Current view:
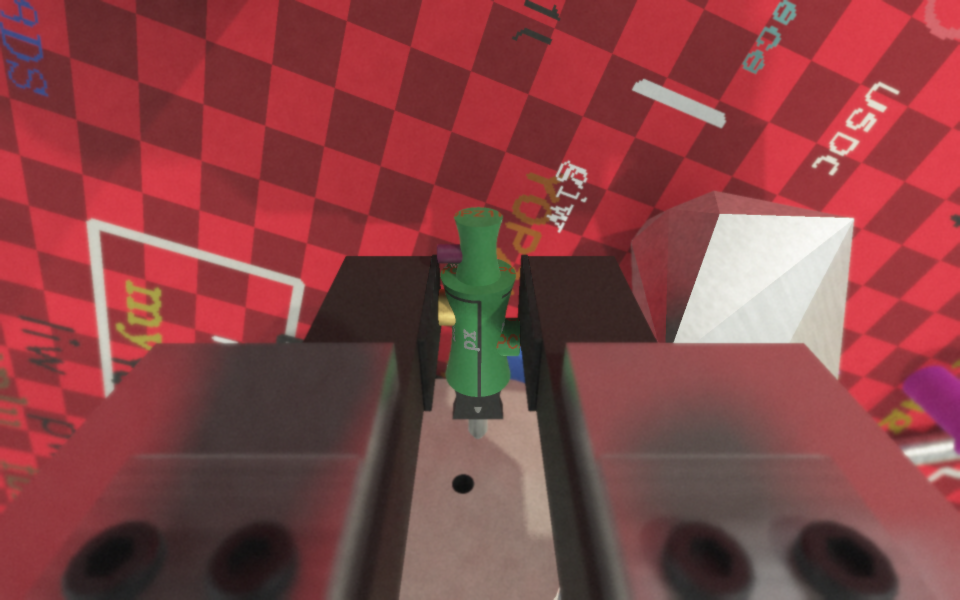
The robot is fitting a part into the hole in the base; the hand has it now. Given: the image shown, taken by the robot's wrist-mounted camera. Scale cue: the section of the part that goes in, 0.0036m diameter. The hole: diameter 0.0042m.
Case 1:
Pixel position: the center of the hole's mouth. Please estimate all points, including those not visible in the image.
[463, 483]

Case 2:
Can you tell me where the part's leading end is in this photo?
[477, 435]

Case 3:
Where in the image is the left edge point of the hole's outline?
[452, 484]

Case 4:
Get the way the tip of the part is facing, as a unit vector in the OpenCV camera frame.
[0.00, 0.83, 0.56]

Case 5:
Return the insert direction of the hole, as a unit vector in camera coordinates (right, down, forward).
[0.00, 0.83, 0.56]

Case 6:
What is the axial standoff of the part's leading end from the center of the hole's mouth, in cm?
0.96 cm

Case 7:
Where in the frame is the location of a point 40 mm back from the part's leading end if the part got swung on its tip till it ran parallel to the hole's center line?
[477, 251]

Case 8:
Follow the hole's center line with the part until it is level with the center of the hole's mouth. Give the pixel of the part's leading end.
[477, 466]

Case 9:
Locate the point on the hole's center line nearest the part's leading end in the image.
[462, 452]

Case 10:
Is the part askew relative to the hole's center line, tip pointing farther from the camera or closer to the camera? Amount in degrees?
farther, 0.1°

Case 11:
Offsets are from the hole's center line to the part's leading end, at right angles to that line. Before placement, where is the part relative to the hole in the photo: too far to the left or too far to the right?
It's too far to the right.

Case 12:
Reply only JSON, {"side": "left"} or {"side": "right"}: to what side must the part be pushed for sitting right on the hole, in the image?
{"side": "left"}

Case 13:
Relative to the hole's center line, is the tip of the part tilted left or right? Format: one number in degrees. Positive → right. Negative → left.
-0.1

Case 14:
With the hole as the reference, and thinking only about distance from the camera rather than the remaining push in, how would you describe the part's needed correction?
Closer to the camera

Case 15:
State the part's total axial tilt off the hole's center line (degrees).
0.2°
